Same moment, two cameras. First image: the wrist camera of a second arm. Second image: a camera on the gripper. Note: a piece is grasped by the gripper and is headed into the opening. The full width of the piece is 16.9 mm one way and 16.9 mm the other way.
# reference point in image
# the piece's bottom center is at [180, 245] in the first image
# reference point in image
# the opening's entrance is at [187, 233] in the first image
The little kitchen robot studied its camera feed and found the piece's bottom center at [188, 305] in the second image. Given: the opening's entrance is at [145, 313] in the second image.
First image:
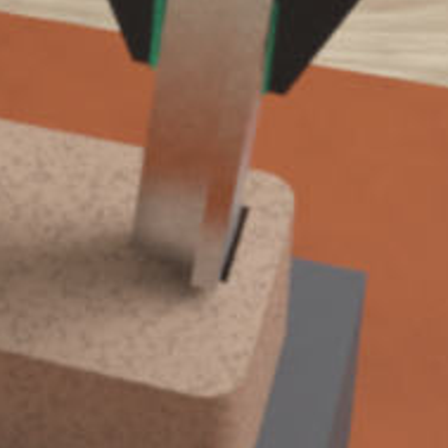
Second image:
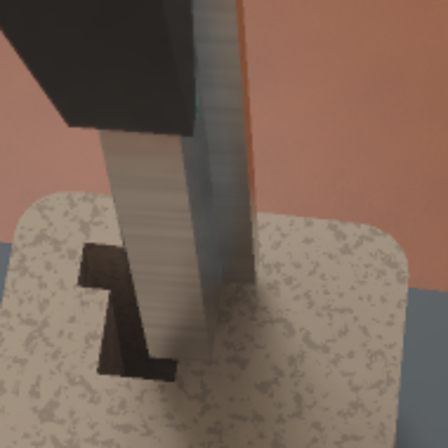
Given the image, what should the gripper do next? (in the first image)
Tilt the piece's tail end 7° left and 3° to the near side, pivoting on its bottom. Shift the piece 1.2 mm right and 5.9 mm to the far side. Then push it straight in.
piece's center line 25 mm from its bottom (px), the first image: [198, 142]
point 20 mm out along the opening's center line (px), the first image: [188, 156]
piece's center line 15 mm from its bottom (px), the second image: [177, 229]
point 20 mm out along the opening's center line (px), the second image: [133, 227]
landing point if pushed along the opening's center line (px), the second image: [189, 316]
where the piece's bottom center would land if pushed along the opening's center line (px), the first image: [180, 257]

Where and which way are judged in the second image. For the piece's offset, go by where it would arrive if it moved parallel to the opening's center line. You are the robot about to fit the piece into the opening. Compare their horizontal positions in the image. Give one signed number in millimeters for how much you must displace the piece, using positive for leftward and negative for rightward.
+5.9 mm

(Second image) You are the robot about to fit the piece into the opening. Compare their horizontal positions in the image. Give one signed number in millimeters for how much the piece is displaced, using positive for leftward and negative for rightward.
-5.9 mm
